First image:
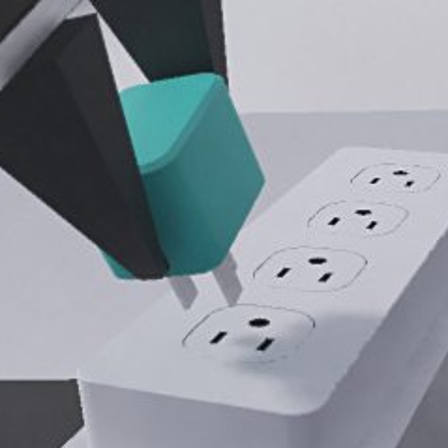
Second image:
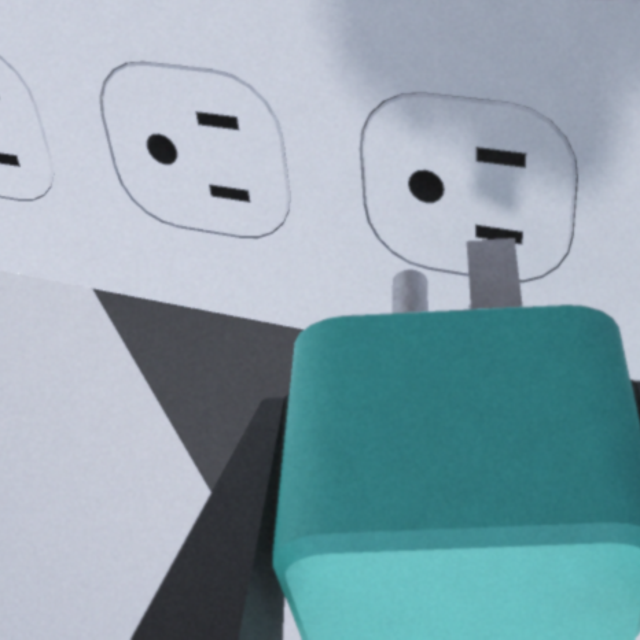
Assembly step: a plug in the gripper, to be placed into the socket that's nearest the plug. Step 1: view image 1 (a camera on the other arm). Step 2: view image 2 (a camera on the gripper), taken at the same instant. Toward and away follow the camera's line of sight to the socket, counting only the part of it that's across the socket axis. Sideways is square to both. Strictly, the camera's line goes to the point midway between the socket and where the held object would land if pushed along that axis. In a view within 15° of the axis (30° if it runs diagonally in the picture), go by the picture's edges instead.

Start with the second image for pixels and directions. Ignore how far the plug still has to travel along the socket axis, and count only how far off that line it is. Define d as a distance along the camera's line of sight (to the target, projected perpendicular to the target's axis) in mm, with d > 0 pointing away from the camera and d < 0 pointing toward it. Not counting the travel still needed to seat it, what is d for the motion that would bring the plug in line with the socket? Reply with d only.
-5
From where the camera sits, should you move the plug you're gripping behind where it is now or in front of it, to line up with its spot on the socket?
In front
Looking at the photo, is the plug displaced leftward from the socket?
No
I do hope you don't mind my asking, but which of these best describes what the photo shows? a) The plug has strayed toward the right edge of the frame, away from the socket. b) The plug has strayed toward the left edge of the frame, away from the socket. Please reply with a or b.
a
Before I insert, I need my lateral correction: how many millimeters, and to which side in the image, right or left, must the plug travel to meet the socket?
4 mm, left
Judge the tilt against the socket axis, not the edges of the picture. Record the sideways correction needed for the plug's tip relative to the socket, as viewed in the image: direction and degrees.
Right, 22°
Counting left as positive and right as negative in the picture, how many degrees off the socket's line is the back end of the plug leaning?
-22°
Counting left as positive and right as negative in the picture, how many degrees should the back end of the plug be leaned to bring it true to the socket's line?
22°
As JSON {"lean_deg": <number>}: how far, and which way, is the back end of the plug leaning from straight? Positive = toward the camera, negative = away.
{"lean_deg": -3}
